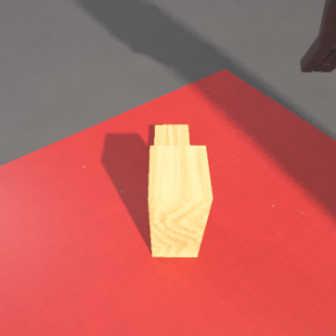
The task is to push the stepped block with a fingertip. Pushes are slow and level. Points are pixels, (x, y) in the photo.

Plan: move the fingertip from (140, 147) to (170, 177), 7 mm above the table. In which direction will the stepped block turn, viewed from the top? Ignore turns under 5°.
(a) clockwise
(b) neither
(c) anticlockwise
a
